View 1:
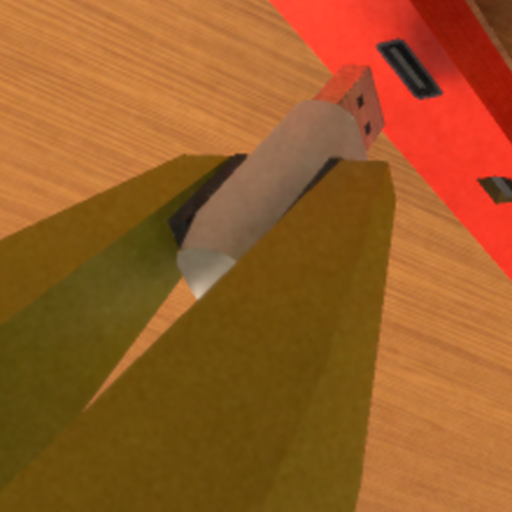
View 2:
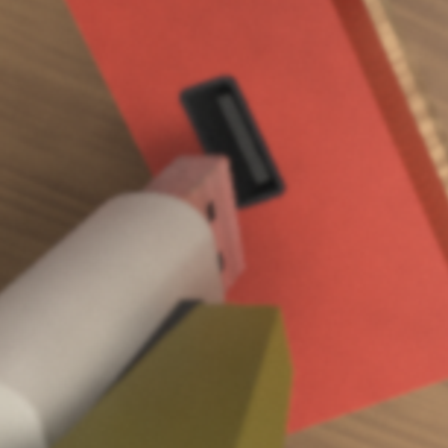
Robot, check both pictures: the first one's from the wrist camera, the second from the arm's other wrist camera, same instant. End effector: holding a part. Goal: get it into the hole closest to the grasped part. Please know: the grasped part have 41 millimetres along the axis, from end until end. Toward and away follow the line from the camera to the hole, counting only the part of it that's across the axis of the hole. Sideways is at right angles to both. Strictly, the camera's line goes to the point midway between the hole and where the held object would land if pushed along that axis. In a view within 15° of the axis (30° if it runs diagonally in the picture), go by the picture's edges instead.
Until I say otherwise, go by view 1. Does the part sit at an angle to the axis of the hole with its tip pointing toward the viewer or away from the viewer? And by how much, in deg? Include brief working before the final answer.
Tip at (365, 94)
30 mm back along its center line: (268, 217)
If it were straight, that would be at (272, 241)
The difference has a component of 17.7 px toward the viewer
At about 3.66 px/mm, that's 17.7 / 3.66 = 4.8 mm
Its rear end leans asin(4.8 / 30) = 9° that way, so its tip points away from the viewer
Final answer: Away, 9°

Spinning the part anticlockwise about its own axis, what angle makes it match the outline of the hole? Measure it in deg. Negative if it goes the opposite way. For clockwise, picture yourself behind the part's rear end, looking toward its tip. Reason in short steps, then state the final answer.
Across its tip, its midline runs from (352, 93) to (379, 95)
Matched to the hole, that would run from (354, 97) to (377, 91)
So it's rolled about 20° clockwise
Final answer: 20

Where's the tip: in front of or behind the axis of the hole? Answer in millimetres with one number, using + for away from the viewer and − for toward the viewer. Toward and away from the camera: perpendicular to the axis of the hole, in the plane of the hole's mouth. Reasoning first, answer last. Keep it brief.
View 1: tip at (365, 94), hole at (410, 70)
View 2: tip at (213, 213), hole at (233, 143)
Let g be the gap along the axis, d the offset away from view 1's camera, and s the offset to the right in view 1
s ≈ -4.1 mm
In view 1 it looks 7.0 mm out along the axis: 0.75 g + 0.66 d + 0.01 s = 7.0
In view 2 it looks 5.2 mm out along the axis: 0.36 g - 0.84 d + 0.41 s = 5.2
Solving: g = 12.1 mm, d = -3.0 mm
Final answer: -3.0

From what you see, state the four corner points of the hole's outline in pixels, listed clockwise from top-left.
(378, 46), (401, 41), (439, 92), (418, 96)

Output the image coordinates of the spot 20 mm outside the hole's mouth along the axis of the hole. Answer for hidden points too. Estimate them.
(362, 150)

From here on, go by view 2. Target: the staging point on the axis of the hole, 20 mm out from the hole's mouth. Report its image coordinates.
(158, 182)

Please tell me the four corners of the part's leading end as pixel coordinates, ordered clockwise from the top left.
(179, 155), (227, 156), (246, 268), (199, 268)

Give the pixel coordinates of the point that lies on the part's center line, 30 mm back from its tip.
(66, 366)

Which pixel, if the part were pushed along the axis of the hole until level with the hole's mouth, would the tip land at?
(252, 187)

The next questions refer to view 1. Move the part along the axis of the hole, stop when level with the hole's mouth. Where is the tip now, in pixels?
(394, 49)

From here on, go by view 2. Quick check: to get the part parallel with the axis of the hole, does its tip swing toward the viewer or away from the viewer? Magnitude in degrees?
Away, 7°

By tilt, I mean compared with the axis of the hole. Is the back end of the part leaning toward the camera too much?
No
